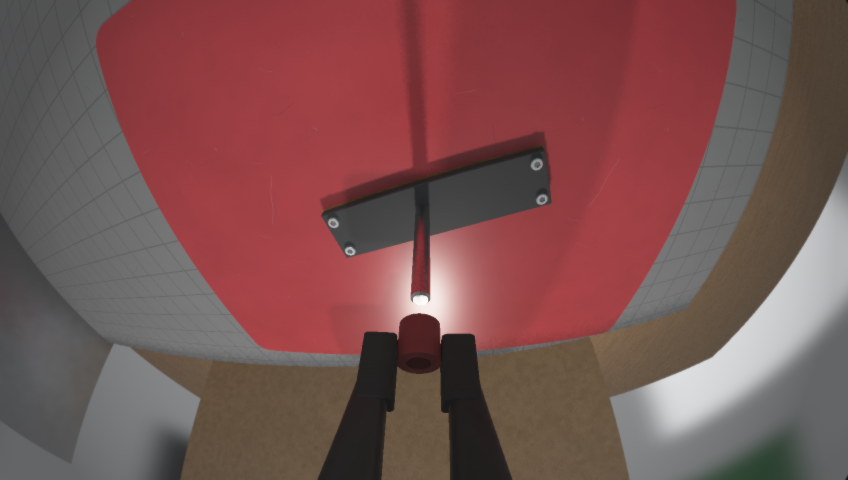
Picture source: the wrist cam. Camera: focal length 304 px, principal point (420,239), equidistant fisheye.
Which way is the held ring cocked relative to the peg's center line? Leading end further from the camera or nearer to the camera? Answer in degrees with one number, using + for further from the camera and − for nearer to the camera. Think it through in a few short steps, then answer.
If it were straight, the held ring would be seen about 53° from end-on
It's seen about 53° from end-on
Its rear end leans 53 - 53 = 0°
Final answer: 0
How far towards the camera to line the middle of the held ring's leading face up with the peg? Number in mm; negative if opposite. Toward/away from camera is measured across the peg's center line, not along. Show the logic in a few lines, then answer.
Leading end at (419,325), peg at (420,300)
Gap along the axis ≈ 7.4 mm
Pushed straight on, it lands at (420,308)
Its miss has a component of 8.7 px further from the camera
Scale that way ≈ 1.84 px/mm
Offset = 8.7 / 1.84 = 4.7 mm
Final answer: 4.7
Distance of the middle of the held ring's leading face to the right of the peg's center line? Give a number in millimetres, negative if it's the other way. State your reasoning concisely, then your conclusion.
Leading end at (419,325), peg at (420,300)
Gap along the axis ≈ 7.4 mm
Pushed straight on, it lands at (420,308)
Its miss has a component of 0.1 px to the left
Scale that way ≈ 2.85 px/mm
Offset = 0.1 / 2.85 = 0.0 mm
Final answer: 0.0
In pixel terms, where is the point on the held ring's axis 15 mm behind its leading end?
(418,363)
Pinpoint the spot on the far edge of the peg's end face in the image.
(420,305)
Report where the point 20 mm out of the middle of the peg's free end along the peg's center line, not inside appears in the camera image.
(419,349)
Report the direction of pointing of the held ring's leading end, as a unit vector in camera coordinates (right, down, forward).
[0.02, -0.60, 0.80]
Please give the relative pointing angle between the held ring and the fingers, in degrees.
0 degrees
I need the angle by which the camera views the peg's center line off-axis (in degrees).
49 degrees
